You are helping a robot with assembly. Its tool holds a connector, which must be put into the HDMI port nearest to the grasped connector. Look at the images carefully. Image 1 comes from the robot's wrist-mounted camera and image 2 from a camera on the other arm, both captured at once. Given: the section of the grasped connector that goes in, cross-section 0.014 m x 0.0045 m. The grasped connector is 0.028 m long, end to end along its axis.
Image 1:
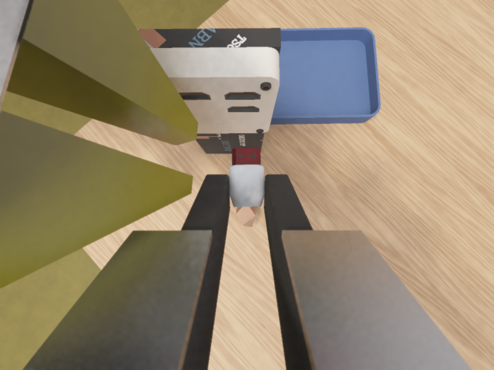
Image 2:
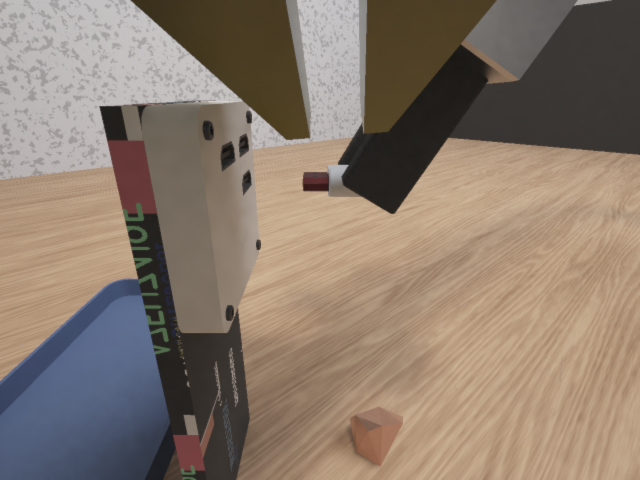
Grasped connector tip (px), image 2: [303, 180]
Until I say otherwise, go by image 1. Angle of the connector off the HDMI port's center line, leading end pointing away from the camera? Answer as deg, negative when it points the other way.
0
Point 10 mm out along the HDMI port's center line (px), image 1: [243, 128]
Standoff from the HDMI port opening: 20 mm
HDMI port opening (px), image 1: [243, 109]
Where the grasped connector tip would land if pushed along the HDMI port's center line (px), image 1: [246, 109]
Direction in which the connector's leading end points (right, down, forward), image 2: [-1.00, 0.01, -0.01]
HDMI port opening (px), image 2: [246, 181]
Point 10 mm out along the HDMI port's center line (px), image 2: [274, 181]
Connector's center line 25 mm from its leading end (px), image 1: [247, 199]
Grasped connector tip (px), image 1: [246, 148]
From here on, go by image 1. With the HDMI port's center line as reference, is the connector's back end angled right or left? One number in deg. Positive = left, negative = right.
-1
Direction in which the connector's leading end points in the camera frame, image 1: [-0.02, -0.99, 0.12]
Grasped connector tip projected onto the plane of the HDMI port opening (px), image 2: [247, 180]
